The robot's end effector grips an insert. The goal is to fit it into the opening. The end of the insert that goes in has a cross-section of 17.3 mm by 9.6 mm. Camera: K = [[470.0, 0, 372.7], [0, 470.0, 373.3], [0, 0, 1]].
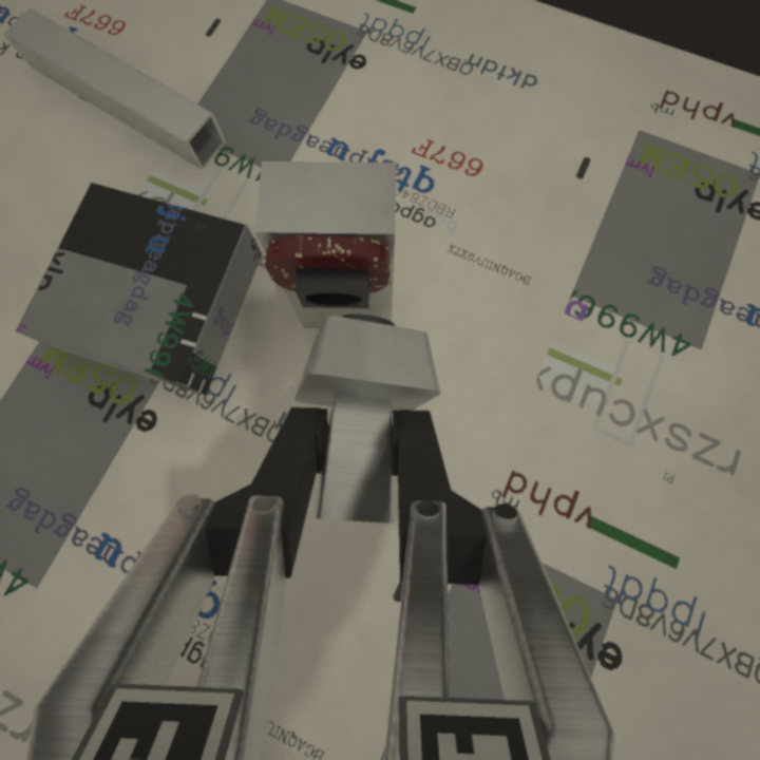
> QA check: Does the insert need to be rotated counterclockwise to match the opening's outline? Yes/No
Yes

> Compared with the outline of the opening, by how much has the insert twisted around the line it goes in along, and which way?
Clockwise, 16°.

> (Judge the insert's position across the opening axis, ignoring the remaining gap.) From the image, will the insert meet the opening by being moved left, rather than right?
Yes

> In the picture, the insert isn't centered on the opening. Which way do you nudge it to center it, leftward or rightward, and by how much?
Leftward, 10.8 mm

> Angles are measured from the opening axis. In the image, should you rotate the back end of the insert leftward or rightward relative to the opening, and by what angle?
Rightward, 2°

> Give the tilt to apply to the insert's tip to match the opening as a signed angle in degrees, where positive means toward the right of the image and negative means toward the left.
-2°

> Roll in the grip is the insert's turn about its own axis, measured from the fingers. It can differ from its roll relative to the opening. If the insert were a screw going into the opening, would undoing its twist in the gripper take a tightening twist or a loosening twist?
It would take a loosening twist of 16 degrees.

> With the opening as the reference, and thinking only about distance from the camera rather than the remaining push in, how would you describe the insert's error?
Closer to the camera than the target

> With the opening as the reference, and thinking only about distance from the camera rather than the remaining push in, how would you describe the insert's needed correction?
Further from the camera

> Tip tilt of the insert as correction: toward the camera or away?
As correction, the tip should be tilted 3° toward the camera.
